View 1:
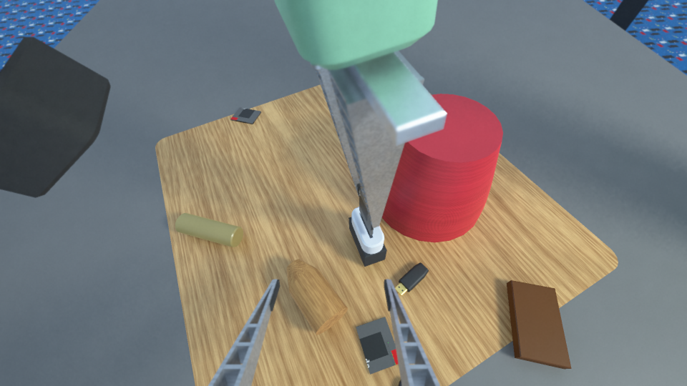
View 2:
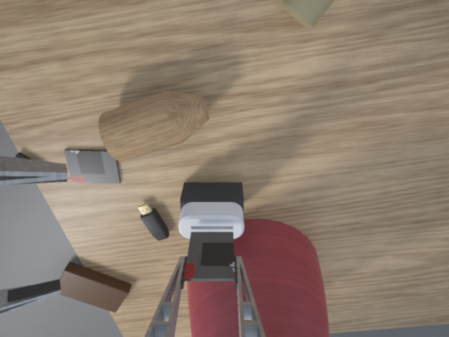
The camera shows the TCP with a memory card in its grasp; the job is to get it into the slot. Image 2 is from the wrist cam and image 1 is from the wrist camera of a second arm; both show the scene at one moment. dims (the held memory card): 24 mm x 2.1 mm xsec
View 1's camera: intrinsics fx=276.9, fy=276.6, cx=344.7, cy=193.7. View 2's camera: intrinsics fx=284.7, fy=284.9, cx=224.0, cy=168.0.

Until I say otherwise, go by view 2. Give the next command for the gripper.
It's lined up and straight, so push it straight in.
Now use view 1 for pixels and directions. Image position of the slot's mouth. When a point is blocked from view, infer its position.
(365, 224)
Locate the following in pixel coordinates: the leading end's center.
(365, 222)
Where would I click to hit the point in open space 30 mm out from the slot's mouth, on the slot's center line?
(366, 204)
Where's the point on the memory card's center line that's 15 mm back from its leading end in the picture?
(366, 212)
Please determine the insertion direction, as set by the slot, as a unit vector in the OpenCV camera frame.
[0.04, 0.56, 0.82]
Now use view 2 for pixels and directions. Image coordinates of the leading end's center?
(212, 232)
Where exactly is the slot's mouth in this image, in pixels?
(212, 227)
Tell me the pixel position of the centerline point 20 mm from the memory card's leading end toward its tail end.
(210, 260)
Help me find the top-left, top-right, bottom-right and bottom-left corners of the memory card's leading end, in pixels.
(191, 231), (233, 231), (233, 234), (191, 234)
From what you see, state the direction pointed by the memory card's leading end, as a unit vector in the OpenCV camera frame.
[0.00, -0.50, 0.87]
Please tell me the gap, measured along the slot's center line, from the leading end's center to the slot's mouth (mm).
4.1
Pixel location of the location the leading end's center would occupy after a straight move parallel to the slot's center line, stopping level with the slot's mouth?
(212, 227)
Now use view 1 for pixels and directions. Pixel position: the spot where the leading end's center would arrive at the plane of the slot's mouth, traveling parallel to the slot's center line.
(365, 224)
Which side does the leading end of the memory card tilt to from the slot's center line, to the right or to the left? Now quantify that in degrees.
0°
